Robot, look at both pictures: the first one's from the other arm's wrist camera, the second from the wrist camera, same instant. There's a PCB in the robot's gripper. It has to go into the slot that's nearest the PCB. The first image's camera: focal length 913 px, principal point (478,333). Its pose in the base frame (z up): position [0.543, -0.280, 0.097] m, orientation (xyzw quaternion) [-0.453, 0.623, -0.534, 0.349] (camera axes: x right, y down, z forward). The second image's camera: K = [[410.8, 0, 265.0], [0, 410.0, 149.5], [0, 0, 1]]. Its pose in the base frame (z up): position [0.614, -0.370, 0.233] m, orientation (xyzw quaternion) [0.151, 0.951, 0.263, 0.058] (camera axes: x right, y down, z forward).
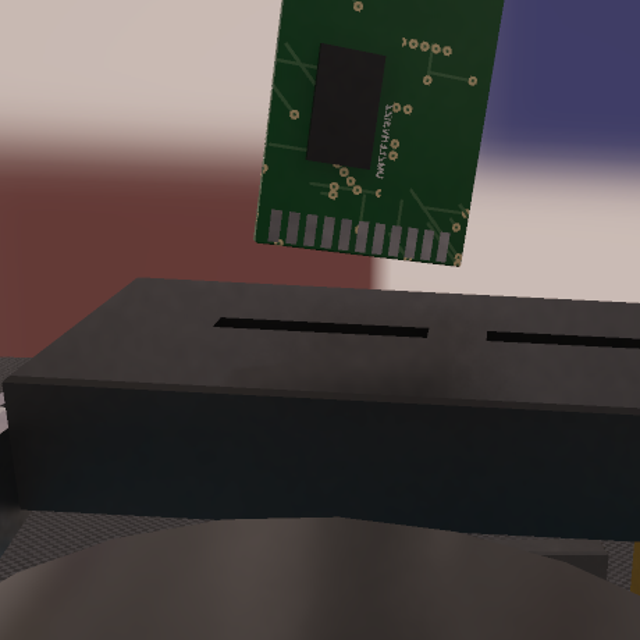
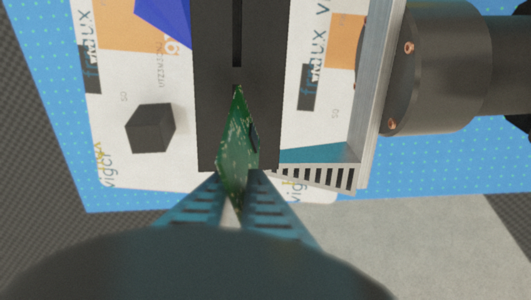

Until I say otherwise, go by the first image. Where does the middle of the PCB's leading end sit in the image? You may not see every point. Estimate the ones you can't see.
(360,254)
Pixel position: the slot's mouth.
(322,327)
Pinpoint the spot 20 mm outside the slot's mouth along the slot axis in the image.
(320,168)
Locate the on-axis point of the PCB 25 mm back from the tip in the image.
(391,35)
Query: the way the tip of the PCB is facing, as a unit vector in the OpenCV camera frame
[-0.17, 0.97, 0.20]
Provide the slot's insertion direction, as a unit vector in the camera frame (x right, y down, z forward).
[-0.05, 0.94, 0.34]
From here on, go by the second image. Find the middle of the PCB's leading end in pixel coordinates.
(248,113)
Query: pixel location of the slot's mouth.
(236,113)
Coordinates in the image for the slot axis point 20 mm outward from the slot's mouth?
(240,136)
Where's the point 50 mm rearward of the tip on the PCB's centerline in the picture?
(240,170)
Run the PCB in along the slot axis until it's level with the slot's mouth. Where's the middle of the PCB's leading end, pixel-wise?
(246,102)
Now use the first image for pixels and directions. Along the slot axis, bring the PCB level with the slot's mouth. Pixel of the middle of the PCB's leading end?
(360,340)
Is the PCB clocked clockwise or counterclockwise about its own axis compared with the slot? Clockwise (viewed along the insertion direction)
counterclockwise
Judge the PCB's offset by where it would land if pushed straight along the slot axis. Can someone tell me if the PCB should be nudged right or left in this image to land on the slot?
It should be nudged left.
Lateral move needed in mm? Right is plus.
-4.6 mm
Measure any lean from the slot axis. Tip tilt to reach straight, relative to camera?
7° away from the camera.
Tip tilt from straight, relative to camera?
7° toward the camera.
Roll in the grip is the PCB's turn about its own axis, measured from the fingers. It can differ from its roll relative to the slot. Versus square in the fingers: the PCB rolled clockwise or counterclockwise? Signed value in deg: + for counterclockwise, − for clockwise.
20
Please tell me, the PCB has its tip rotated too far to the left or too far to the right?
Too far to the left.
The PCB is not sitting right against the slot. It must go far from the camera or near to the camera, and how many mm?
Far from the camera, by 4.9 mm.
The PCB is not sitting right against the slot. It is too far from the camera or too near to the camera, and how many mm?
Too near to the camera, by 4.9 mm.
